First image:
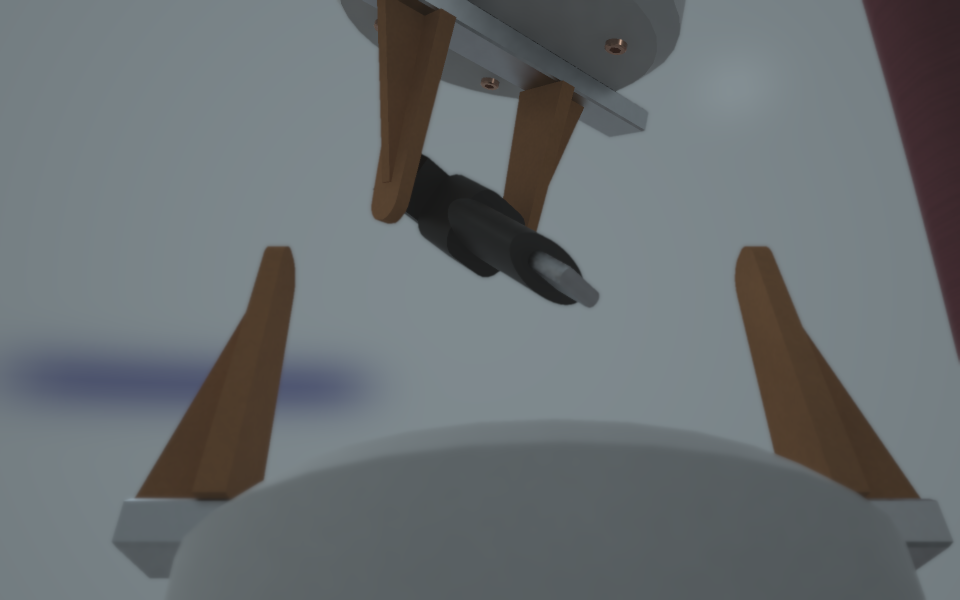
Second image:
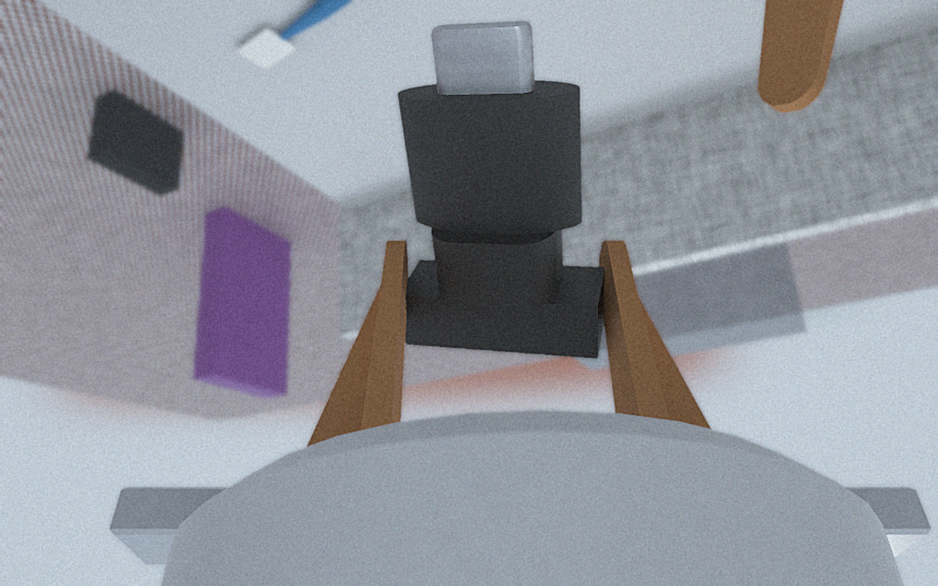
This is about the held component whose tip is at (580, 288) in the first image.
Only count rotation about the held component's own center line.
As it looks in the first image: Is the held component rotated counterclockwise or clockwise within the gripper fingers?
clockwise

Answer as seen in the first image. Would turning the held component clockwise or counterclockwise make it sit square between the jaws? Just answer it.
counterclockwise

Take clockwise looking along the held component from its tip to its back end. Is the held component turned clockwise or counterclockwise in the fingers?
clockwise
